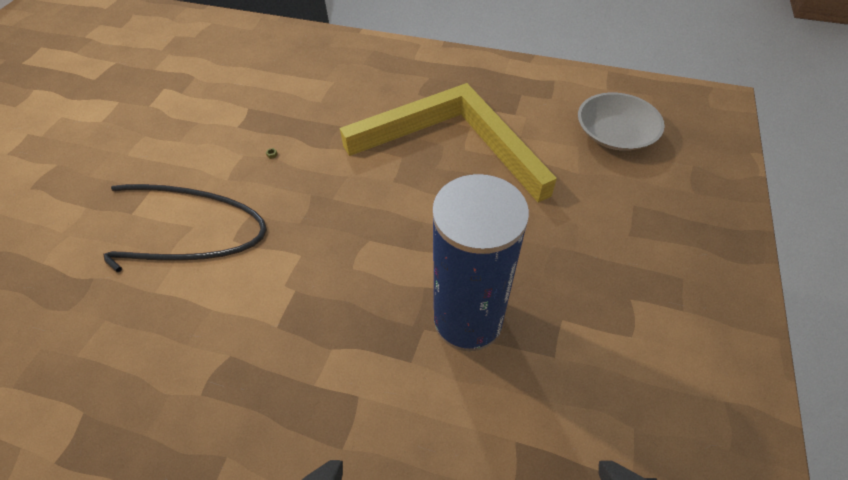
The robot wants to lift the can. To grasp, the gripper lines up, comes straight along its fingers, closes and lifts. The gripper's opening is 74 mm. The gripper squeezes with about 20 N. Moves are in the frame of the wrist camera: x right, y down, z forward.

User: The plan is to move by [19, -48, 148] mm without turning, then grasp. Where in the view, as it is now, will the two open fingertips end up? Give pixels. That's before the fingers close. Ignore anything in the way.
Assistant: [416, 270] and [541, 269]

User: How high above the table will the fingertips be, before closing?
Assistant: 100 mm

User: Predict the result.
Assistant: It slips out as the fingers close.

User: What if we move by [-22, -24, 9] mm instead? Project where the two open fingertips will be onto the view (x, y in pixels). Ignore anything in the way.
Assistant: [274, 376] and [514, 376]

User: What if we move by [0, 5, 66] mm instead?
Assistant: [368, 407] and [543, 407]

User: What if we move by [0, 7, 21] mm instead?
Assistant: [353, 457] and [575, 457]

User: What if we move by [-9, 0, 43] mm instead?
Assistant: [339, 414] and [535, 414]

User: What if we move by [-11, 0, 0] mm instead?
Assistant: [305, 466] and [560, 467]
